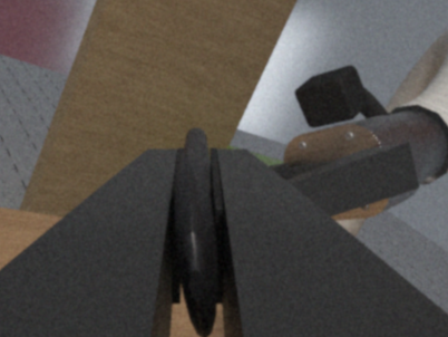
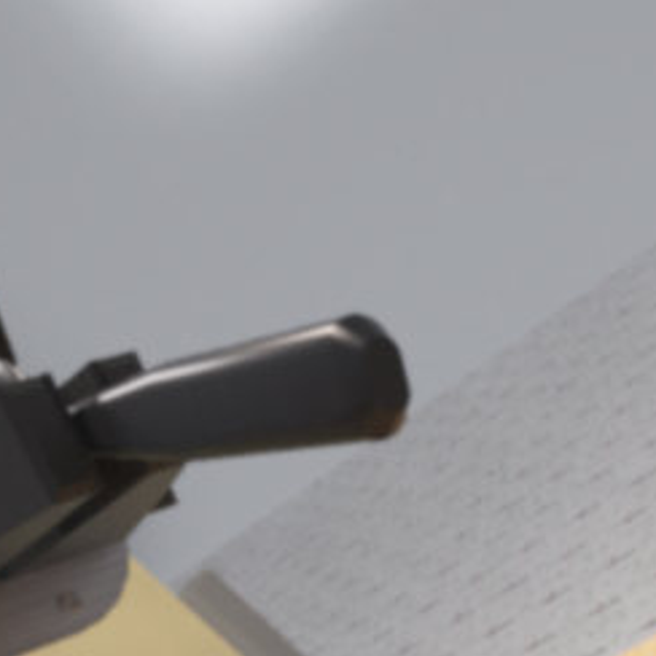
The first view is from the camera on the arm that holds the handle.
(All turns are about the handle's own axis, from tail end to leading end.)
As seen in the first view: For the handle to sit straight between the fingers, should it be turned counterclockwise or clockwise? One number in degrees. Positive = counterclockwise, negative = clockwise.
-5.8
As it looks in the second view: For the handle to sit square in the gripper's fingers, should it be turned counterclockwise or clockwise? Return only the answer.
counterclockwise
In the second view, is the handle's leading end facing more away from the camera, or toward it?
toward
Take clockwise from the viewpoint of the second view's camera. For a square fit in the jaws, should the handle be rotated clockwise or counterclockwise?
counterclockwise
